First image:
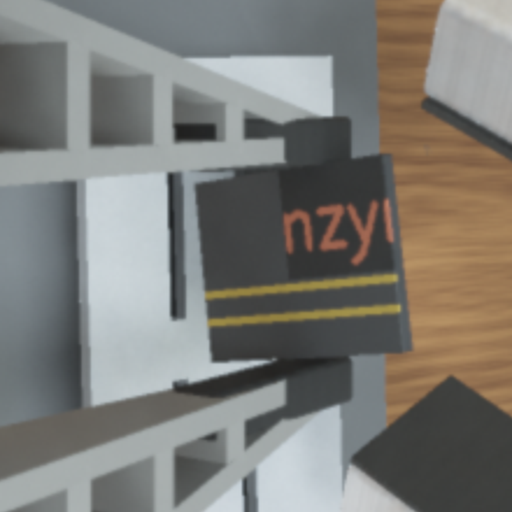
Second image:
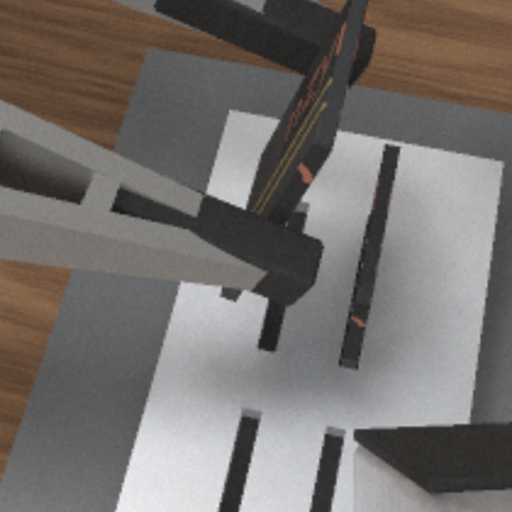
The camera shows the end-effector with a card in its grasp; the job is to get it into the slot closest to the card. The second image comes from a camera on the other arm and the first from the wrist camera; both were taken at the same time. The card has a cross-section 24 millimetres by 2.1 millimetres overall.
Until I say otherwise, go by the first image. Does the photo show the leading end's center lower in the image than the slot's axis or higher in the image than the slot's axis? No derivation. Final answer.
Lower

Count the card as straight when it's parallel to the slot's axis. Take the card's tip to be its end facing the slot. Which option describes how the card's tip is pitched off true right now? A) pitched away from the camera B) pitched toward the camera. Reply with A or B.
B

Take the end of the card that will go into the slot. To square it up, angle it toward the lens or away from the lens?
Away from the lens

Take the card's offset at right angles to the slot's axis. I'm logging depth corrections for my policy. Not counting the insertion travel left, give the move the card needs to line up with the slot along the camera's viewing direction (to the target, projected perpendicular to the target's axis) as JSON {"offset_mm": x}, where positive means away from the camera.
{"offset_mm": 3.9}

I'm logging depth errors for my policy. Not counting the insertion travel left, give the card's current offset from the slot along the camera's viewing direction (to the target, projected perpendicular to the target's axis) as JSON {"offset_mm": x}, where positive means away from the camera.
{"offset_mm": -3.9}

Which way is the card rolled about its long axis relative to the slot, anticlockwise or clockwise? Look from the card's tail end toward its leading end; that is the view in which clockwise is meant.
Clockwise

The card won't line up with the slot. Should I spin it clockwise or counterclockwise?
Spin it 2° counterclockwise.

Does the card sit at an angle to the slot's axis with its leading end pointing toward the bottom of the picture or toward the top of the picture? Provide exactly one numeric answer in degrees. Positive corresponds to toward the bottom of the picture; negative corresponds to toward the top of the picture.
12

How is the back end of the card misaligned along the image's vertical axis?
Tilted up

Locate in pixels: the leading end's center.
(206, 272)

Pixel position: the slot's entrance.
(176, 236)

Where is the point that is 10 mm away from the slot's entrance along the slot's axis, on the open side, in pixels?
(211, 242)

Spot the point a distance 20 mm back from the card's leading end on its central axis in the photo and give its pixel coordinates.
(321, 259)

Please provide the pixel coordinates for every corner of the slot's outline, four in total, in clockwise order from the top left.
(166, 153), (182, 152), (186, 319), (170, 321)

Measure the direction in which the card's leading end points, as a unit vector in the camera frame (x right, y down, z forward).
[-0.81, 0.15, 0.56]

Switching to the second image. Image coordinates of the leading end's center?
(248, 225)

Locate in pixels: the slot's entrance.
(284, 273)

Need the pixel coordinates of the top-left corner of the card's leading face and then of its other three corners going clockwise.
(260, 155), (275, 160), (235, 303), (219, 297)

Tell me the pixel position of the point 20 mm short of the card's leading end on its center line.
(303, 132)

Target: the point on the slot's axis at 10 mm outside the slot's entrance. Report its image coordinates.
(287, 238)

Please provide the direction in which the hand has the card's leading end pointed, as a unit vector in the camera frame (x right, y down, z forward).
[-0.31, 0.54, 0.78]

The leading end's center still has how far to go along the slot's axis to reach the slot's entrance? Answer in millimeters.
16.9 mm

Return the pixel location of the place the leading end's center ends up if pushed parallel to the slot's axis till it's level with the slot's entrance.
(246, 285)

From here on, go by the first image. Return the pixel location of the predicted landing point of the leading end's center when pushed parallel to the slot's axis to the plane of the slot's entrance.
(147, 260)
